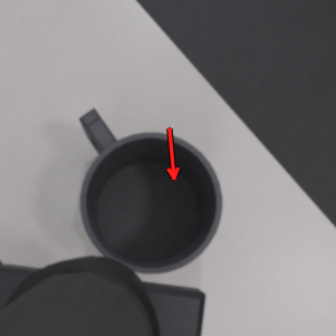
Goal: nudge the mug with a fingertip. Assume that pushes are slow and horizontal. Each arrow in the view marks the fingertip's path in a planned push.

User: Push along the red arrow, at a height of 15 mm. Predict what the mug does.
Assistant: It slides, and turns clockwise by about 15° (seen from above).
